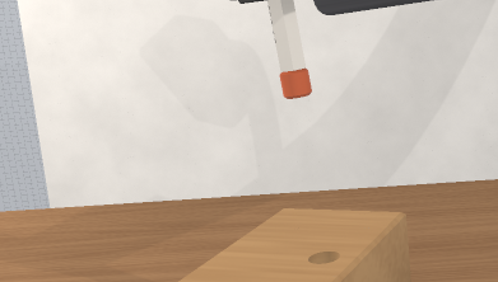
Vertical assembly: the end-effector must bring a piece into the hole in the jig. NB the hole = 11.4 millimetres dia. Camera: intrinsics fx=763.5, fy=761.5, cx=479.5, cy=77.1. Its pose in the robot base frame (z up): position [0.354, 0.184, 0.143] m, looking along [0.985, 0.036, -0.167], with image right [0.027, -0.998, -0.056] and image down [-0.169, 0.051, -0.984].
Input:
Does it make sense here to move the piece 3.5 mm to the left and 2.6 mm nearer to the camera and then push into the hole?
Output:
Not yet. That move goes the wrong way. Swing the piece's upper end 5° to the right and 4° nearer to the camera, pivoting on its lower end. Shift the piece 3.5 mm to the right and 2.6 mm nearer to the camera. Then slide it straight in.
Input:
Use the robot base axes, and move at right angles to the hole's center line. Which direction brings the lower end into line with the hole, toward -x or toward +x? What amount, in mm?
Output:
-x, 1.6 mm
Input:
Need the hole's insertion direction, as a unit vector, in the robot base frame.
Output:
[0.00, 0.00, -1.00]
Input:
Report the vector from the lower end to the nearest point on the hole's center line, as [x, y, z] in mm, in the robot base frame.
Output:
[-1.6, -4.1, 0.0]
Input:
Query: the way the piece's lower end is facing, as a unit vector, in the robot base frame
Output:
[-0.04, -0.10, -0.99]
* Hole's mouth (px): [324, 257]
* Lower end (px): [298, 96]
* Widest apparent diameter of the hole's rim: 32 px
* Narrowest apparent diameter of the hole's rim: 12 px
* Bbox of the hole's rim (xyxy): [308, 251, 340, 263]
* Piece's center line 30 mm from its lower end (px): [282, 11]
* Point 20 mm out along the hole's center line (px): [319, 204]
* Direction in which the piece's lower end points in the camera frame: [0.15, 0.98, 0.12]
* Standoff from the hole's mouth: 59.0 mm
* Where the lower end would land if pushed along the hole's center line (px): [314, 256]
